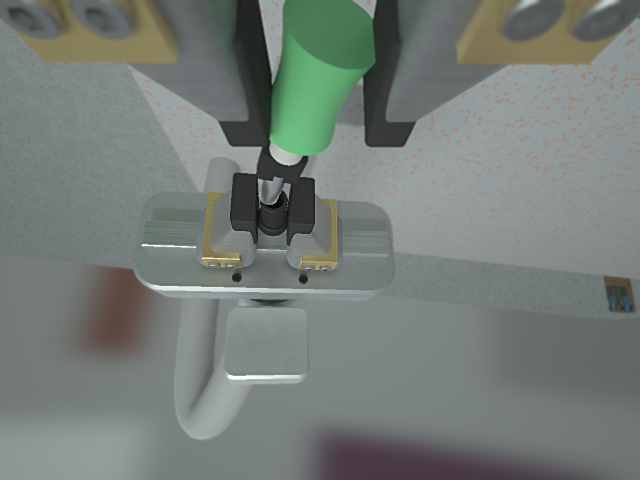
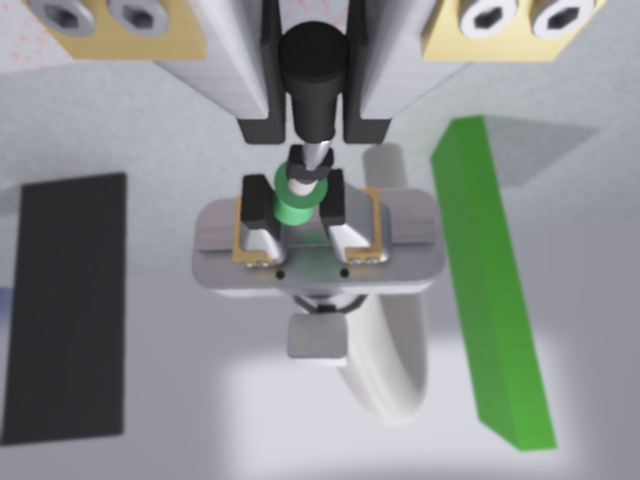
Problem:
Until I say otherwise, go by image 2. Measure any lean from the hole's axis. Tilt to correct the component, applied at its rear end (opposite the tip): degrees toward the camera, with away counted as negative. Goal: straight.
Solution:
4°
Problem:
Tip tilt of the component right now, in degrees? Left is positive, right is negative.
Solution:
-10°
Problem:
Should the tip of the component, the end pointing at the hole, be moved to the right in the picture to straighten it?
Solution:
No
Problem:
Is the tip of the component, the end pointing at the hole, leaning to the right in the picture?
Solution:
Yes
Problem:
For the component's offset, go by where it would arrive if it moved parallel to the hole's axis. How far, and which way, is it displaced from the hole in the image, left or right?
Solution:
2.1 mm right
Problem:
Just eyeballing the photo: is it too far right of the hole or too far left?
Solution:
It's too far right.
